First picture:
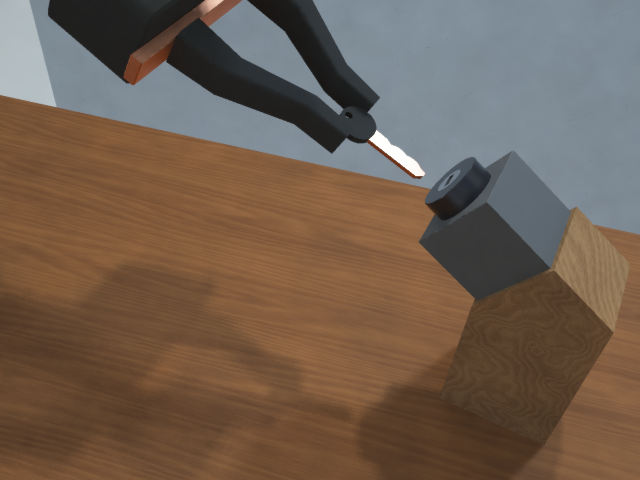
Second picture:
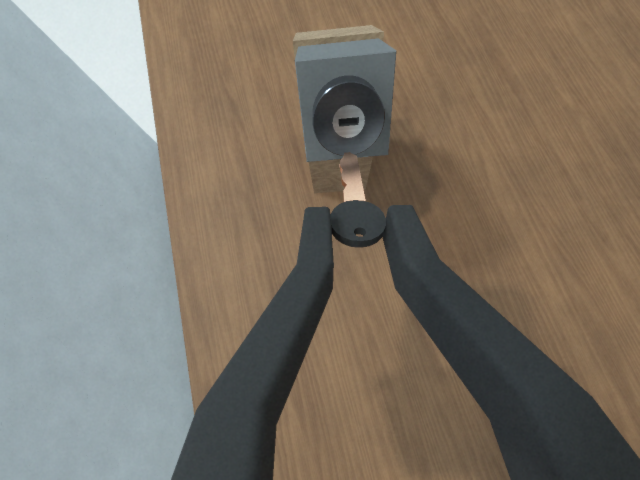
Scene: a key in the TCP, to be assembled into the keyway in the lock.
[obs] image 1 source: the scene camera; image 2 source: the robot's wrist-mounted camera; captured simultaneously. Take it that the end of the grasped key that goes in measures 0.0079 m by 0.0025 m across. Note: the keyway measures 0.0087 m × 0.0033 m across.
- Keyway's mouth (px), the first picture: [449, 180]
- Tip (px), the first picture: [422, 176]
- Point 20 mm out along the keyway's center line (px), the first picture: [420, 150]
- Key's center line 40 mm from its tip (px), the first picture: [357, 125]
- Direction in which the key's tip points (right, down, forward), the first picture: [0.79, 0.61, 0.03]
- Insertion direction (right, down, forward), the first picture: [0.71, 0.69, 0.16]
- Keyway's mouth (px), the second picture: [348, 121]
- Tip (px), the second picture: [346, 154]
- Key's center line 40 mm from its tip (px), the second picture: [357, 222]
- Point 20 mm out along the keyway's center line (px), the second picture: [353, 139]
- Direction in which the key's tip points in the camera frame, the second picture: [-0.03, -0.78, 0.63]
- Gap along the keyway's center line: 8.5 mm
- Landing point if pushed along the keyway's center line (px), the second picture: [345, 146]
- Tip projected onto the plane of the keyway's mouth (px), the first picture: [434, 188]

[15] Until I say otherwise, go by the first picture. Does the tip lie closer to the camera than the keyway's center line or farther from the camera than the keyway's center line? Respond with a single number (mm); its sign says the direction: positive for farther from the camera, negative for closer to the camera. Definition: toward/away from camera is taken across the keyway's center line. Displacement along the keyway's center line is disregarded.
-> 8.3

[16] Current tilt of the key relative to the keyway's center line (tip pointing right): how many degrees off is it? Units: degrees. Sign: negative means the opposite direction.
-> 8

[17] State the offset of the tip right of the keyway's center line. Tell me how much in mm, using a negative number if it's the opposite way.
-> -7.5

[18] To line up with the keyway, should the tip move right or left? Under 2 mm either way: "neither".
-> Right

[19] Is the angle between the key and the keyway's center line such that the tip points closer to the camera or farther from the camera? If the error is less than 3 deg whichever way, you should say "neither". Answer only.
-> Closer

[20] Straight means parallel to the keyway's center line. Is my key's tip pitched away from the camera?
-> No.

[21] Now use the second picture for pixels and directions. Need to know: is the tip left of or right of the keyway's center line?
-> Left

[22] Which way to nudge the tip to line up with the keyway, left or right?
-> Right

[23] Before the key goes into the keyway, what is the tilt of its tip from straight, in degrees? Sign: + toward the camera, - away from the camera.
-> +10°

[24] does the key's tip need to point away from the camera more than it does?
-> yes
